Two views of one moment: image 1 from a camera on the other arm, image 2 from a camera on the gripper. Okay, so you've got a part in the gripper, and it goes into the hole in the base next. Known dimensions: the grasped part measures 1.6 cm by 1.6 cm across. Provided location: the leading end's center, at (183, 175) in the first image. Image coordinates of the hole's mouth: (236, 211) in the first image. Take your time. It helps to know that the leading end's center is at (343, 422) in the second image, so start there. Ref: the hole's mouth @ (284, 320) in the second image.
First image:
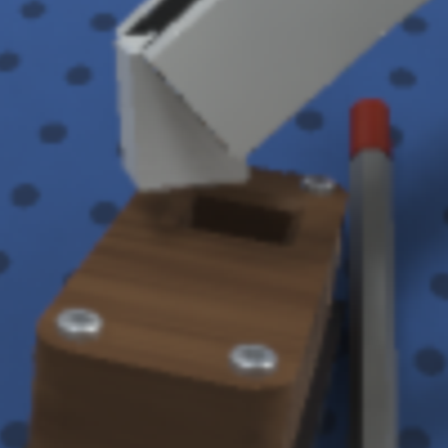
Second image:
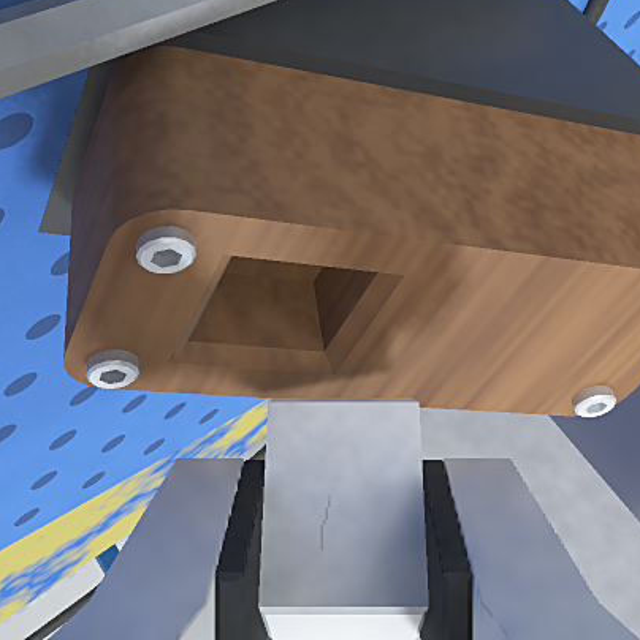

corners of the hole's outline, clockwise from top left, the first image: (196, 184), (296, 202), (281, 240), (172, 220)
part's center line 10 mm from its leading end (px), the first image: (180, 110)
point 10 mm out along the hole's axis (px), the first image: (244, 151)
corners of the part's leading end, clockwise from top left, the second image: (274, 398), (412, 398), (406, 443), (281, 443)
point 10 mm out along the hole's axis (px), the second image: (294, 403)
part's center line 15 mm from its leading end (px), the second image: (343, 567)
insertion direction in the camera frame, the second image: [-0.15, -0.69, 0.71]
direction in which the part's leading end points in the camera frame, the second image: [0.00, -0.79, 0.62]
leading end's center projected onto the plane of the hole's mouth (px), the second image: (333, 361)
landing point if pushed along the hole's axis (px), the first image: (178, 222)
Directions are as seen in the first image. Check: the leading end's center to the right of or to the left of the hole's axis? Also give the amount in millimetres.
8.8 mm left
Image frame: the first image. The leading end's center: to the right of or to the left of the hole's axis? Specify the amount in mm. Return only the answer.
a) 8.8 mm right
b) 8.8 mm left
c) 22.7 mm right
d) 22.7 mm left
b
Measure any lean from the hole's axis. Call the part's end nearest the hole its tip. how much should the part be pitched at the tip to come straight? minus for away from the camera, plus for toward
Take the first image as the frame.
-7°
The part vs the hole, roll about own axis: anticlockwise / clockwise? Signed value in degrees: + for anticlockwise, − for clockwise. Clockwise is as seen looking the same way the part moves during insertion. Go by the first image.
+23
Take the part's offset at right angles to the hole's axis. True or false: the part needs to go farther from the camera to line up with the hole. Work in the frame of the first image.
True
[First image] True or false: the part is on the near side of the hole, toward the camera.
True
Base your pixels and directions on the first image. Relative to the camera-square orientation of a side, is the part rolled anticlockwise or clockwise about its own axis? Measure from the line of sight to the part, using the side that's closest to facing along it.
anticlockwise
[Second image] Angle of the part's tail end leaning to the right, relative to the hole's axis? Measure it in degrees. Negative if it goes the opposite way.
-9
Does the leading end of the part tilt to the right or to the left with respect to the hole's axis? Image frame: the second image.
right
